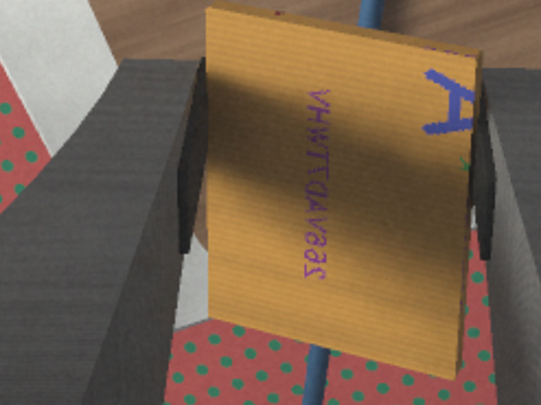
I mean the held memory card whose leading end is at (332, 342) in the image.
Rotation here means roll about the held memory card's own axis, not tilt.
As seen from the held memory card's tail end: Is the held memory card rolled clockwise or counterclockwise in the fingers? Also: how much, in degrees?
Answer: 20° clockwise
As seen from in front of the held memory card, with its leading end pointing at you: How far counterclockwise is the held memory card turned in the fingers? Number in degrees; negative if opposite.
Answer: +20
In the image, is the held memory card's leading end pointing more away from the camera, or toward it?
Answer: away
